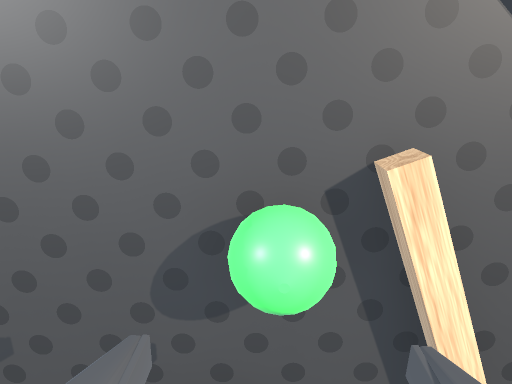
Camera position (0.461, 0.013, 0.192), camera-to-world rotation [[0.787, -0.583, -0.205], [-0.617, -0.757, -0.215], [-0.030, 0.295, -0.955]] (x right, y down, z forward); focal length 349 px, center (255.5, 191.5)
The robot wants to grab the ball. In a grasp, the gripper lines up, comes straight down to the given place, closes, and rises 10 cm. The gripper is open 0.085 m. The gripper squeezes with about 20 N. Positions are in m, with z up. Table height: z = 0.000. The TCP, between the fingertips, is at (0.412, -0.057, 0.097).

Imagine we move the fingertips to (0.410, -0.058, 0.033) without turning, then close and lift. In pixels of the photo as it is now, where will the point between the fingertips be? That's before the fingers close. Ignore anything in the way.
(272, 263)

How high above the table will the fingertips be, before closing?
0.033 m

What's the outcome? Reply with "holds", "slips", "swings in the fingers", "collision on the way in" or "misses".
holds

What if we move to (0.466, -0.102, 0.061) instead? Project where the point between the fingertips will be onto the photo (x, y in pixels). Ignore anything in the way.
(442, 299)

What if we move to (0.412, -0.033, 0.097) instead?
(231, 303)

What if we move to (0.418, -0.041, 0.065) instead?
(265, 262)
